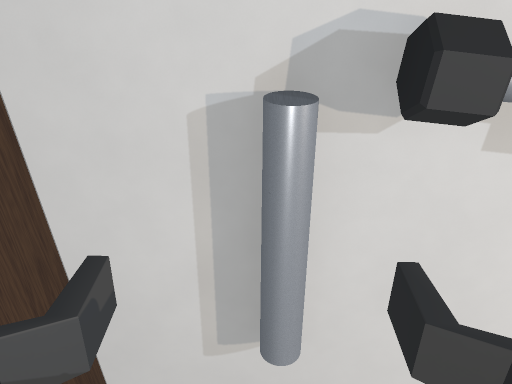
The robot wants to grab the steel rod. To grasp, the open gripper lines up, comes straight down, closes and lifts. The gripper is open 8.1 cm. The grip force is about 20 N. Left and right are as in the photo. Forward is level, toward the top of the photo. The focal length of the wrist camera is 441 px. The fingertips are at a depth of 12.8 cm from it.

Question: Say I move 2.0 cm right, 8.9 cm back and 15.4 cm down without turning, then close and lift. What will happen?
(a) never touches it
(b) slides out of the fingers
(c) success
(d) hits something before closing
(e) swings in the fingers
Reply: c

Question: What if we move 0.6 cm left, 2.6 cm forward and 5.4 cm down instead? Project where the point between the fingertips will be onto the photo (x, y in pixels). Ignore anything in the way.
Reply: [238, 136]

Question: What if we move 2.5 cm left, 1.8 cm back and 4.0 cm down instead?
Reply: [190, 254]

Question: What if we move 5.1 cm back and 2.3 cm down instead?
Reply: [254, 349]
